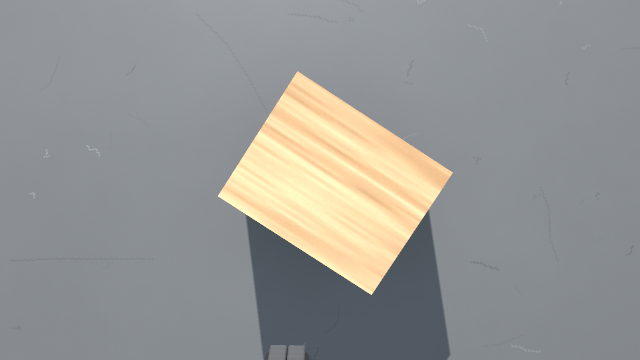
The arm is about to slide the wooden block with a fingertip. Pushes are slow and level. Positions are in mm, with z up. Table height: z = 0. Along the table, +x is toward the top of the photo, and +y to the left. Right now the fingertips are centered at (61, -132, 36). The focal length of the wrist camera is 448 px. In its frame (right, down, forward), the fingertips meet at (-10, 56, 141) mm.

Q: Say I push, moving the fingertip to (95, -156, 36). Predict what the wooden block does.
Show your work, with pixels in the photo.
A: The push goes from (288, 357) to (365, 250).
In the photo, it goes mostly up.
The center of mass is at (333, 180).
The push's line passes right of the center of mass.
Pushing up, right of the center of mass, turns it counterclockwise.
Answer: It slides, and turns counterclockwise by about 20° (seen from above).
